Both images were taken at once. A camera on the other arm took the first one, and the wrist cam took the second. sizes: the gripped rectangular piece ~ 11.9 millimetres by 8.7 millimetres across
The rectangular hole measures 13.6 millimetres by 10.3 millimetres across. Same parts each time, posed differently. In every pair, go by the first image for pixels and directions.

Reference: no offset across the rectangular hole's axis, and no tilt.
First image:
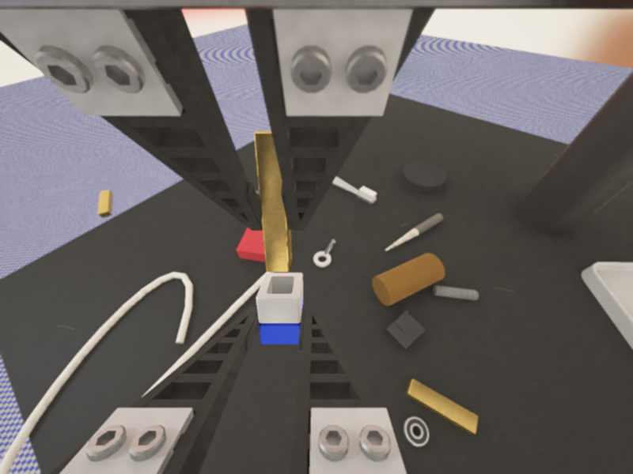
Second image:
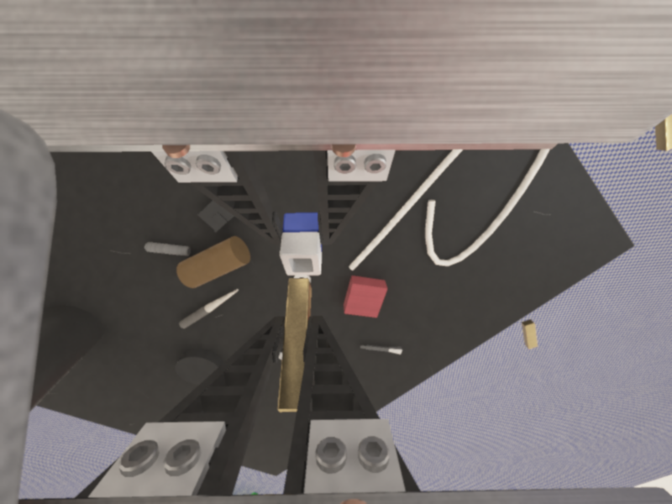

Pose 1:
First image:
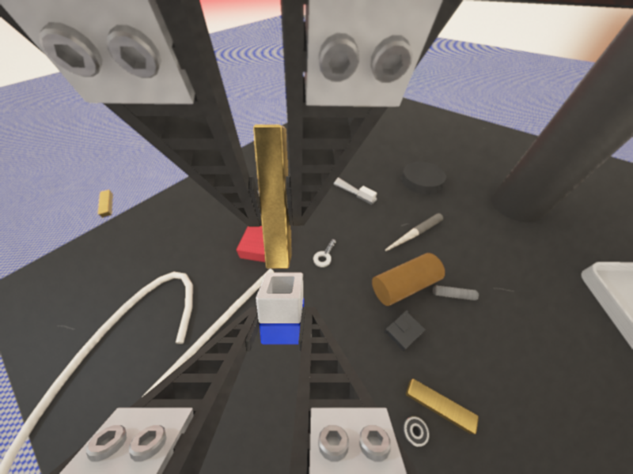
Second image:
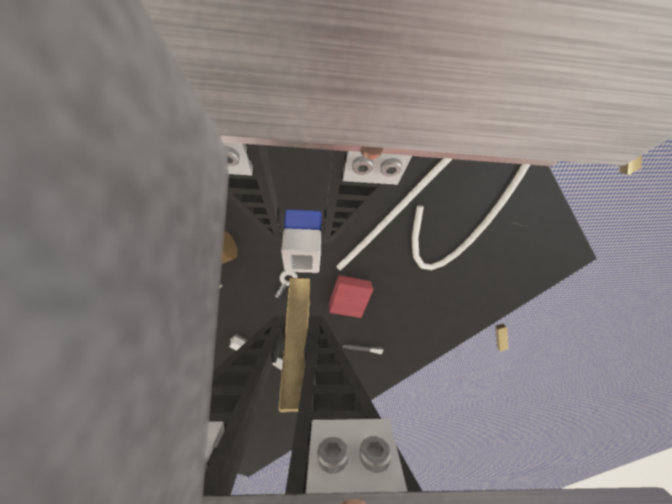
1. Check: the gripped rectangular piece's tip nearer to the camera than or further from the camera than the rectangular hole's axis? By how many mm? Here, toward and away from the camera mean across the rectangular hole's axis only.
Nearer, 0.2 mm
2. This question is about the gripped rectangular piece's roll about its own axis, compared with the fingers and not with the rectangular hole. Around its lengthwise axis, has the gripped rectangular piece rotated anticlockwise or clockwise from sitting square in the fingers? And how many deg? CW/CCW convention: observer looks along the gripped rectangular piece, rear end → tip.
Clockwise, 5.2°
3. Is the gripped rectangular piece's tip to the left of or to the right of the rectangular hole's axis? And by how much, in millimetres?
Left, 0.1 mm
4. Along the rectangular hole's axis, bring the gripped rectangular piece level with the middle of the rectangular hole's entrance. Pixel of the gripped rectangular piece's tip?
[281, 284]

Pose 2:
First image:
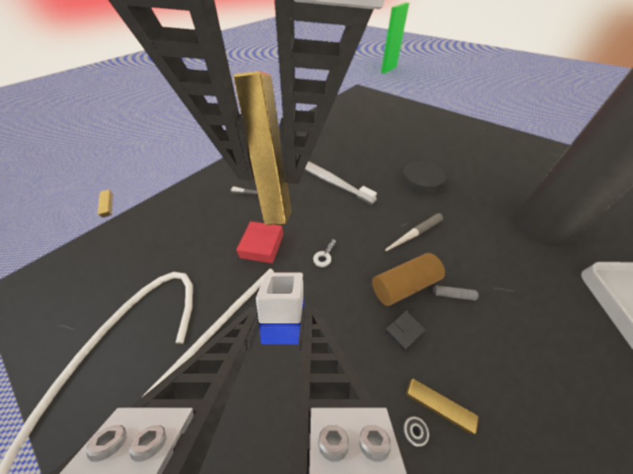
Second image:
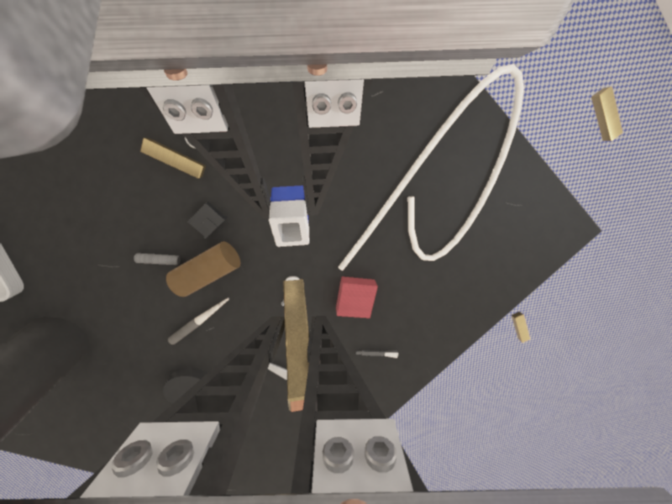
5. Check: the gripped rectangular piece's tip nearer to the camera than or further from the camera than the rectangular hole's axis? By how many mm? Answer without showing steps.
Further, 8.9 mm
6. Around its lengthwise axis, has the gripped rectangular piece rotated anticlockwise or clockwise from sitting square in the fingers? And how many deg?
Clockwise, 5.3°
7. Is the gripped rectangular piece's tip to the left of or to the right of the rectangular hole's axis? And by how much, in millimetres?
Right, 0.8 mm
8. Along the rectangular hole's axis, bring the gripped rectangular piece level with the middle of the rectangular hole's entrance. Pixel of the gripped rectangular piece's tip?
[282, 273]

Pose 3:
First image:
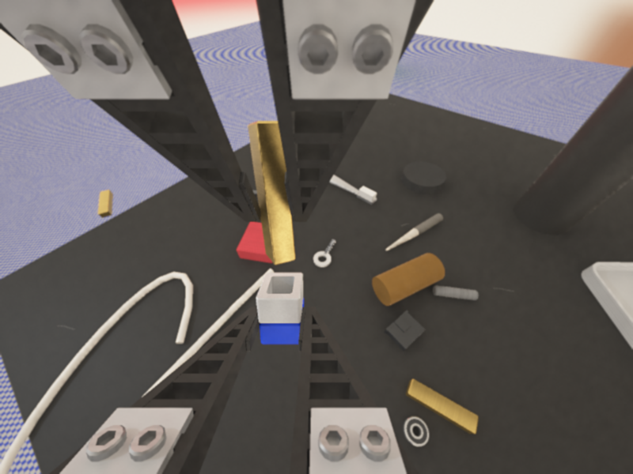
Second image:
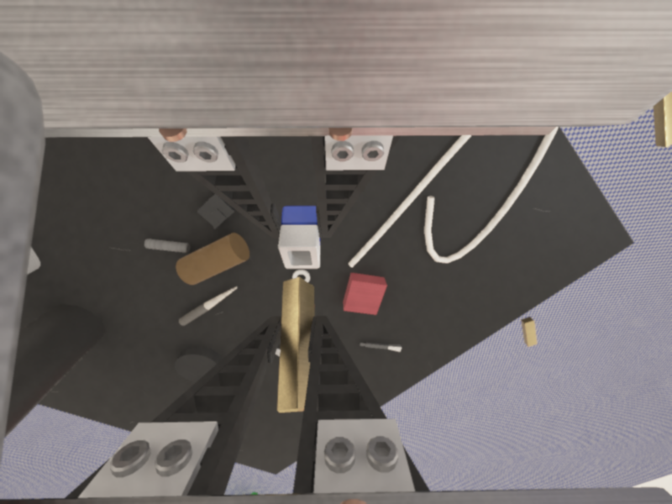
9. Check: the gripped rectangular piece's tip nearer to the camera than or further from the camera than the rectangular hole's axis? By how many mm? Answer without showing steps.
Further, 1.6 mm
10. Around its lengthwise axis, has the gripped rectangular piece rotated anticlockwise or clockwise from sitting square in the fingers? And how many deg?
Anticlockwise, 27.7°
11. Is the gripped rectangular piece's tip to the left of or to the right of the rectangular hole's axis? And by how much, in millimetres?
Right, 0.3 mm
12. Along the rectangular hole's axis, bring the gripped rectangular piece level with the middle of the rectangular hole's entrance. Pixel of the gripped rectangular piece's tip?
[281, 282]

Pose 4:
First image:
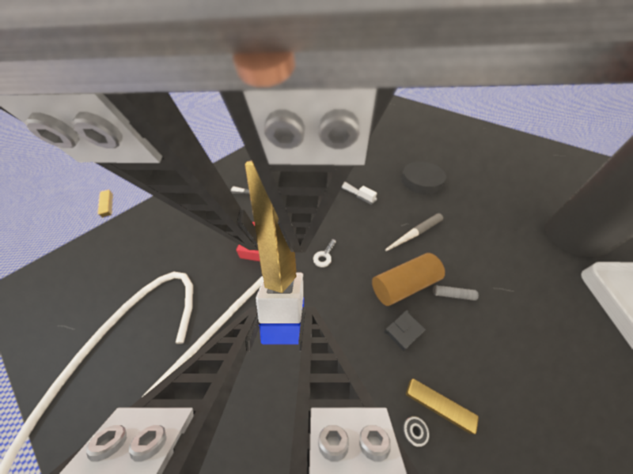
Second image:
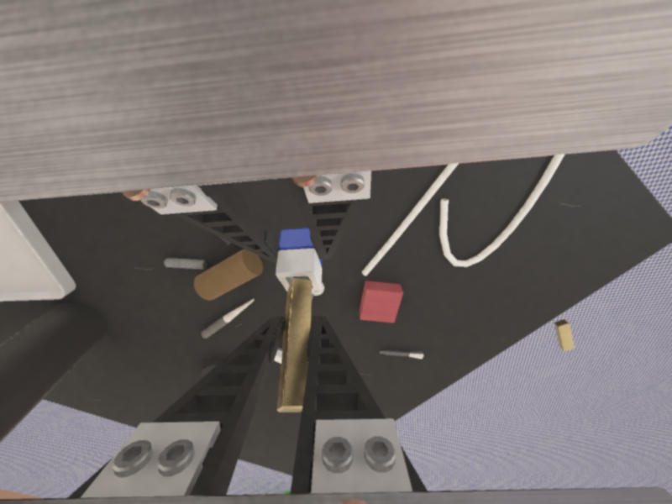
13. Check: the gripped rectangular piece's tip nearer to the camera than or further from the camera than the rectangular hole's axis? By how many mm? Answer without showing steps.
Nearer, 0.1 mm
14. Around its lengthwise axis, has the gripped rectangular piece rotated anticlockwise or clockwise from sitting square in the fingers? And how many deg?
Clockwise, 19.1°
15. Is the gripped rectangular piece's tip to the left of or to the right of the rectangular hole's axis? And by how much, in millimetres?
0.0 mm
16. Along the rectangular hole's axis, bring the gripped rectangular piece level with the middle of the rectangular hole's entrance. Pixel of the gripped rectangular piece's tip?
[281, 284]

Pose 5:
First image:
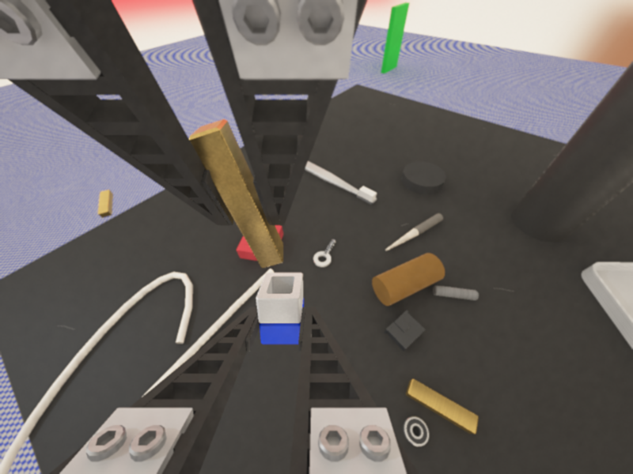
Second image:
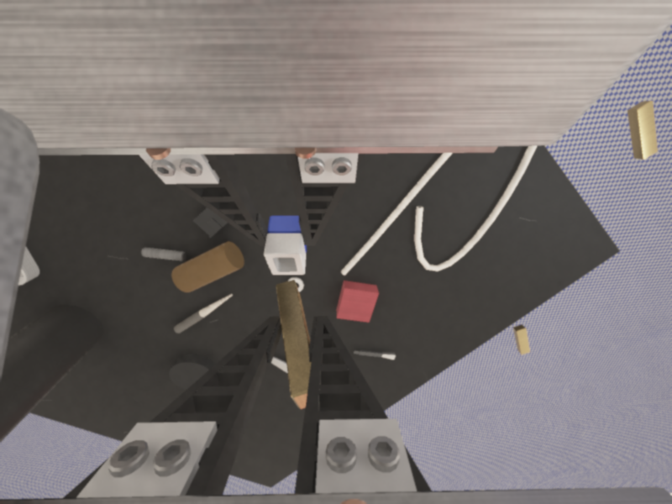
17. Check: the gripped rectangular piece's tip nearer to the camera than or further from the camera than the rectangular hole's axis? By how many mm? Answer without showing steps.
Further, 0.5 mm
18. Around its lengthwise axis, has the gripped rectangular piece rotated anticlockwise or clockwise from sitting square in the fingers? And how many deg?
Anticlockwise, 6.9°
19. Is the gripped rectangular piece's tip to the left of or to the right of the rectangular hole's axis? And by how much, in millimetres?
Left, 2.3 mm
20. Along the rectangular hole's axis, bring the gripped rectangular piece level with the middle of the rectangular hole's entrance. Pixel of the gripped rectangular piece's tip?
[275, 284]
